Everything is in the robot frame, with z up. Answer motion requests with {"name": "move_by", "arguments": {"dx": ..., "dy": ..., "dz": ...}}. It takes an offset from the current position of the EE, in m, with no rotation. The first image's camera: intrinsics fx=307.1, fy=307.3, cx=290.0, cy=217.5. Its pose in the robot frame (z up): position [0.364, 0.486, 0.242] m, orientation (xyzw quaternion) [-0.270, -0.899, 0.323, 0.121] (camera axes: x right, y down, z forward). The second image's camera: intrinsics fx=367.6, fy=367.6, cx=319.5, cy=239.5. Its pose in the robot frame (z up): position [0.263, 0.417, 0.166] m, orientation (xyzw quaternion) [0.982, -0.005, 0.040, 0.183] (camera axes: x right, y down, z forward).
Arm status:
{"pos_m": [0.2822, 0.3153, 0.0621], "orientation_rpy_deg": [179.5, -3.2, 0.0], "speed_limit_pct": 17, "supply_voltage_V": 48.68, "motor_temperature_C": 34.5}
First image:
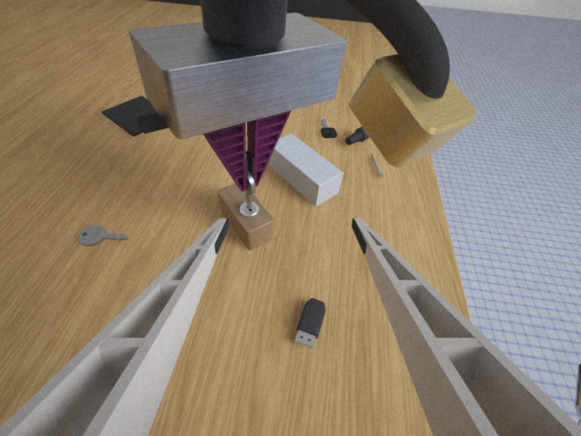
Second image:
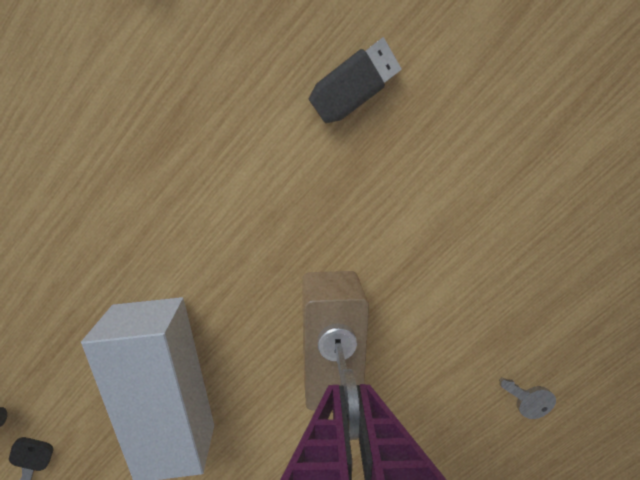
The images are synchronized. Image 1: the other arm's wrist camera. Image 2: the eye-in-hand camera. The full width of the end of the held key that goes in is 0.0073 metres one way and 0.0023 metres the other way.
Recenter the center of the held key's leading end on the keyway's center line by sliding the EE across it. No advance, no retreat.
{"name": "move_by", "arguments": {"dx": 0.0000, "dy": 0.0000, "dz": 0.0000}}
